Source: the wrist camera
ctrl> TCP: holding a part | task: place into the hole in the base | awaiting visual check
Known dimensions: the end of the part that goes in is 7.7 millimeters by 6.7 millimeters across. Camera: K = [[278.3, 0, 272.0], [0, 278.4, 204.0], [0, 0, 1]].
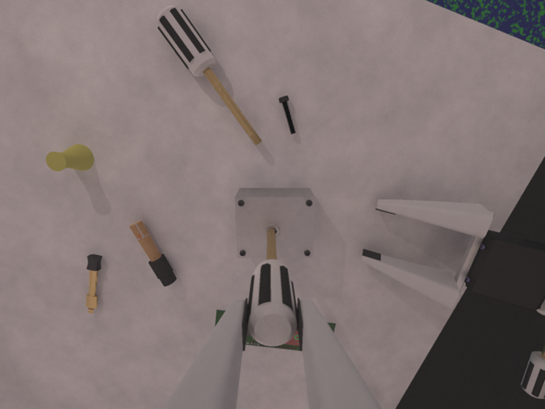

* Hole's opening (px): [272, 231]
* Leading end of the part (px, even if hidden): [271, 231]
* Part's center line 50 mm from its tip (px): [271, 255]
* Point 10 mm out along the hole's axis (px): [272, 235]

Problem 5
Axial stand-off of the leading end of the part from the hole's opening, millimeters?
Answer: Unclear at this size: about 0 to 15 mm. A closer look would settle it.
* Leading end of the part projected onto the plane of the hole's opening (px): [271, 231]
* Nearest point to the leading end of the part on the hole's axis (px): [272, 232]

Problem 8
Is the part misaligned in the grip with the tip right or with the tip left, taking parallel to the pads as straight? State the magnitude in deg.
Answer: Left, 1°

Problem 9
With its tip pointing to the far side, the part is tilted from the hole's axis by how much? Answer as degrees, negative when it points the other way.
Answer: 1

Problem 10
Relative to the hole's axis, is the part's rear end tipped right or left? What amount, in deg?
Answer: 0°

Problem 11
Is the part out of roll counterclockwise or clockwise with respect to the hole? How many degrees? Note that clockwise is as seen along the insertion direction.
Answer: Hard to tell from this view: somewhere between 39° clockwise and 8° clockwise. I'd look again from closer, or from another side.
